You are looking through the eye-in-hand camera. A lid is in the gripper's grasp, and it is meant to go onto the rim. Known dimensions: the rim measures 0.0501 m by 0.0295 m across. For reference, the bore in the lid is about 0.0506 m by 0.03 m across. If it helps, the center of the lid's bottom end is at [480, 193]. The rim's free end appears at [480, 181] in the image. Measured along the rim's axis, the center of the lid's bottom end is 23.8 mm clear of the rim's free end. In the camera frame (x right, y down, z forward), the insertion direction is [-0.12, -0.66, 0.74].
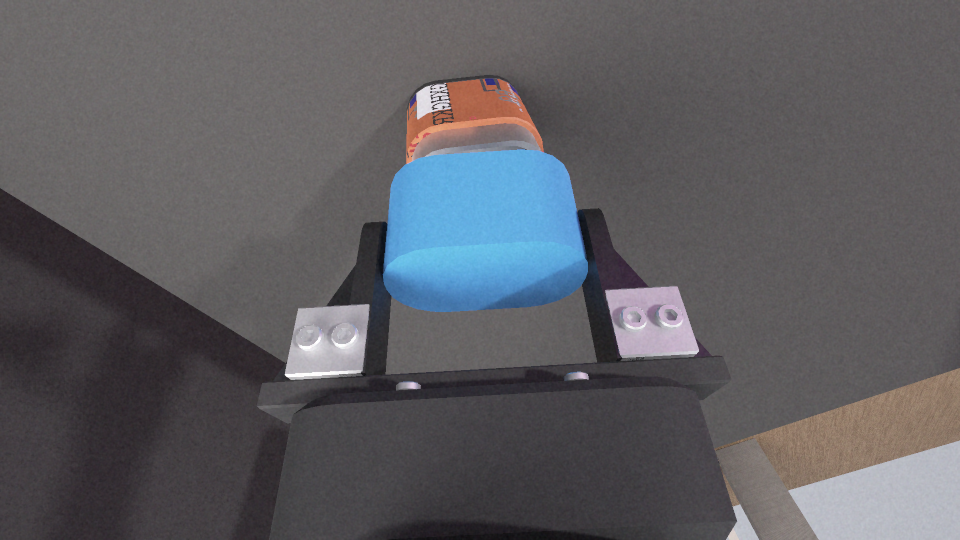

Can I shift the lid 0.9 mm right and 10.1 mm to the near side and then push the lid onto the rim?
No. That move goes the wrong way. Swing the lid's rear end 7° right and 15° to the near side, pivoting on its leading end. Shift the lid 0.9 mm right and 10.1 mm to the far side. Then guide it straight on.

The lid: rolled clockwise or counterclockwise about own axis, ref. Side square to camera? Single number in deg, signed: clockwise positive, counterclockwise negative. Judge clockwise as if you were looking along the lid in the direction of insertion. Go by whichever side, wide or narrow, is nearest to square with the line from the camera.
0
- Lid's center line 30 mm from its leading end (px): [485, 275]
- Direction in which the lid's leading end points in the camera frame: [-0.04, -0.85, 0.53]
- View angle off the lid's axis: 48°
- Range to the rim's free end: 16.0 cm
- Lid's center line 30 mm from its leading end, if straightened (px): [494, 254]
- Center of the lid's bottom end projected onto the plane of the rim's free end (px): [472, 158]
